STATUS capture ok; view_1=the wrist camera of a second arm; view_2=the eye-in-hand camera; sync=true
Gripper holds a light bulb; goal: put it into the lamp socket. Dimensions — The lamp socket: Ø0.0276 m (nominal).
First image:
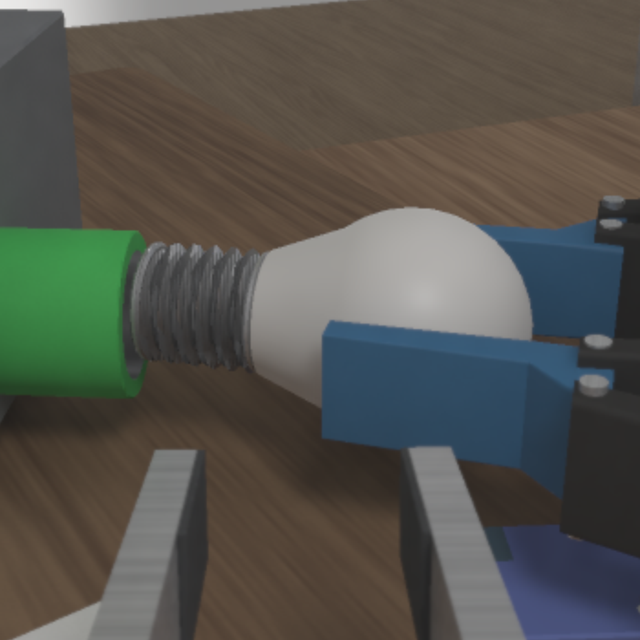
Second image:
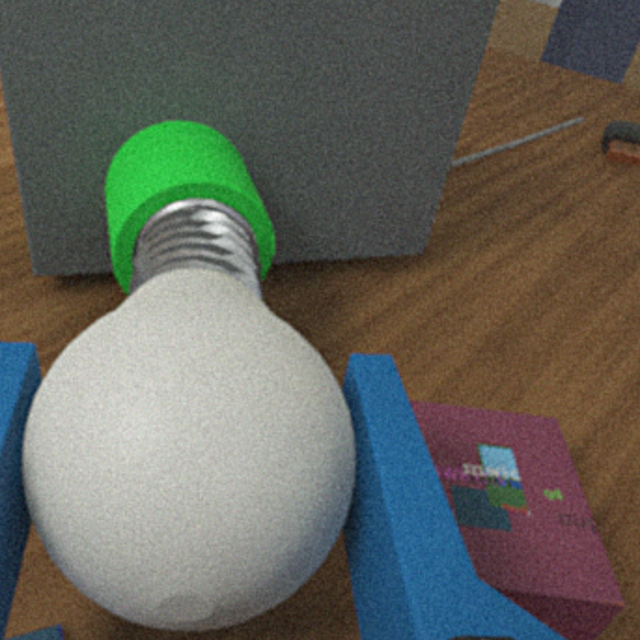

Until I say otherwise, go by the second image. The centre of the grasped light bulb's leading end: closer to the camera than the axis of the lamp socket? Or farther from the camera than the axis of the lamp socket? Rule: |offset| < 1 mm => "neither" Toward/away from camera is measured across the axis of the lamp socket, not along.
closer
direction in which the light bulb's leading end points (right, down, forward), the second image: [-0.01, -0.66, 0.75]
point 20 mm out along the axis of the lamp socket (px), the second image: (210, 312)
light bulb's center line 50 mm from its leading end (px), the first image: (383, 324)
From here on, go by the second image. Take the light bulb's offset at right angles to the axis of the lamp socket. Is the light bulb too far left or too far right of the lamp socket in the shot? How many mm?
Right, 1 mm
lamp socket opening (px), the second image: (195, 256)
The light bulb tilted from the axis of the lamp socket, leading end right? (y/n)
yes
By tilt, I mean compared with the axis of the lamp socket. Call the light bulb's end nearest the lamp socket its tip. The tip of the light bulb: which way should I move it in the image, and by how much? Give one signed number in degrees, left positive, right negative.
9°
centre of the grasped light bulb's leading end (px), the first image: (149, 300)
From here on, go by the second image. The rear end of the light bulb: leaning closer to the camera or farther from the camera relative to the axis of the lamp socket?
closer
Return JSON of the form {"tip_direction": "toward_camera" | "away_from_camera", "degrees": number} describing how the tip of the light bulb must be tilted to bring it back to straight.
{"tip_direction": "toward_camera", "degrees": 3}
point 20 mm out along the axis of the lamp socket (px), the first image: (229, 317)
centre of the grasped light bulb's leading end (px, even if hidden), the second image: (198, 250)
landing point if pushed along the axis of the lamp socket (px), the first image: (135, 300)
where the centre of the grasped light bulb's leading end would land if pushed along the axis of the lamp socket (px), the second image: (195, 242)
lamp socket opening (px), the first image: (136, 314)
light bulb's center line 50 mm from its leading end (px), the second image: (192, 427)
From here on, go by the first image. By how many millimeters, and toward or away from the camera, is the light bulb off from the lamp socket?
1 mm toward the camera.
